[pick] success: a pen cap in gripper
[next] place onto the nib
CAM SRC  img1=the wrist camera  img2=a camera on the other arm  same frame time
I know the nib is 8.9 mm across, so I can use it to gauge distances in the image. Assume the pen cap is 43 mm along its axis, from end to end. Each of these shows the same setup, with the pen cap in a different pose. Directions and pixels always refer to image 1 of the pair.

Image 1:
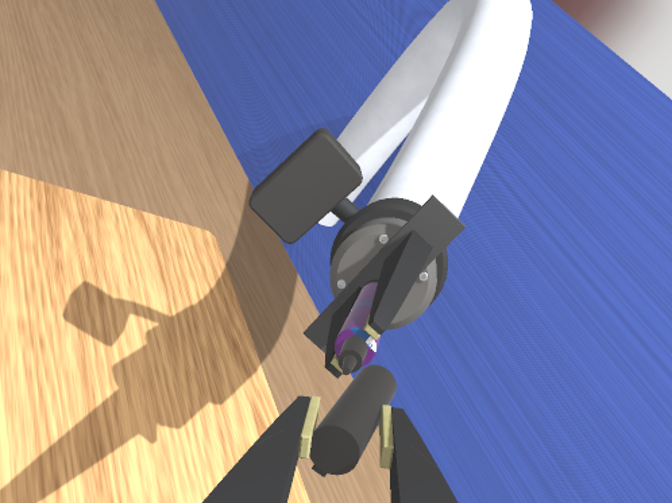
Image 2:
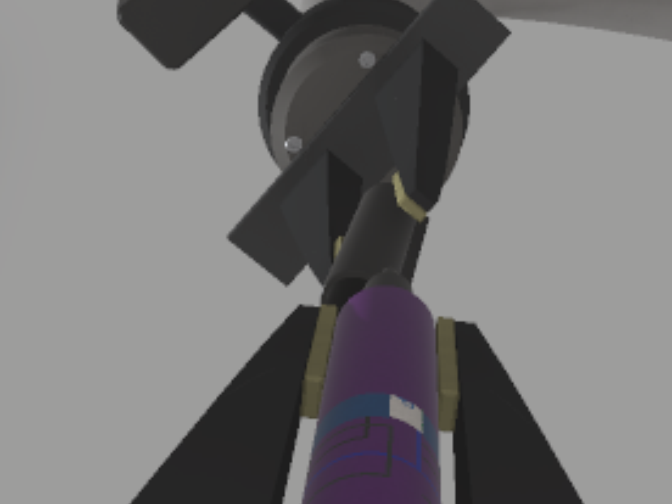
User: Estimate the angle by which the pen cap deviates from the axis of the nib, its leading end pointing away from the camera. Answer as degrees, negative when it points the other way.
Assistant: -2.7
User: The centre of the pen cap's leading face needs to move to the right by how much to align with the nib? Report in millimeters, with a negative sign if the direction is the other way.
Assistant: -10
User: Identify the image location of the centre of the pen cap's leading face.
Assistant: [376, 384]

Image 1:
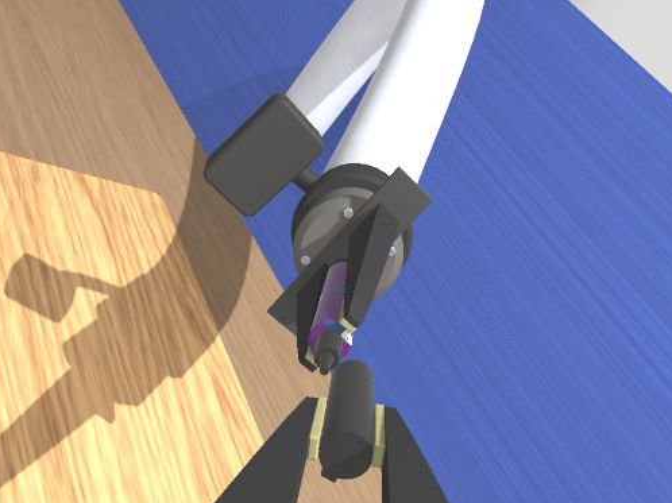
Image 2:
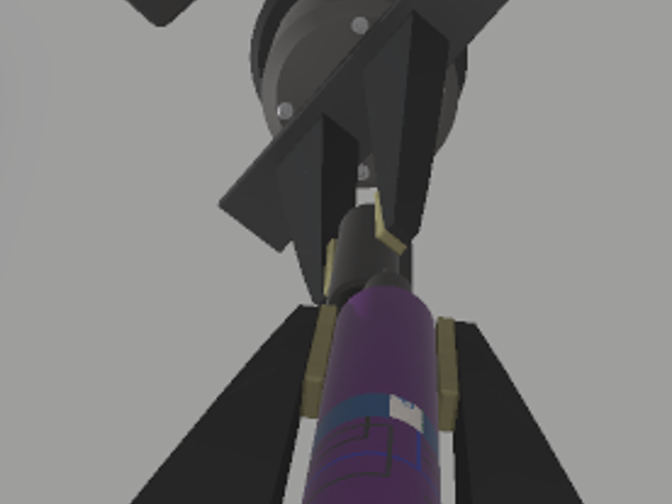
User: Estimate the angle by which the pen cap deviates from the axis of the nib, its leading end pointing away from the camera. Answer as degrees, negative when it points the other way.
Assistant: 0.9
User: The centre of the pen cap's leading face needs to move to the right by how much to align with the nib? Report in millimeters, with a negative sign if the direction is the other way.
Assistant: -9
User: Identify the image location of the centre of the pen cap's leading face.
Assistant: [352, 378]
